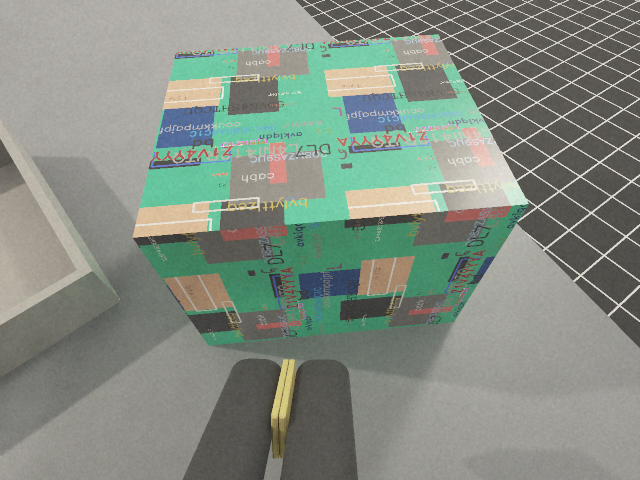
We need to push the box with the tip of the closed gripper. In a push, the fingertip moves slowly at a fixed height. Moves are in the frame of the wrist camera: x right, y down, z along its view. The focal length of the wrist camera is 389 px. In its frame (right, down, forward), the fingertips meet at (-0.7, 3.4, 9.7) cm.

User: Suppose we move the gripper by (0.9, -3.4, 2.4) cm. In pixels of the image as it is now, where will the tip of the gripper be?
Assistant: (323, 239)

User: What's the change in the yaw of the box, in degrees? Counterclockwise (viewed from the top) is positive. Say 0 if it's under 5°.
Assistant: 0

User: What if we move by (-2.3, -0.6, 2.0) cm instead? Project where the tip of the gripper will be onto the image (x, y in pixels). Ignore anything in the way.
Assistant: (216, 334)

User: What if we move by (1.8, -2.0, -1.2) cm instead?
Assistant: (369, 303)
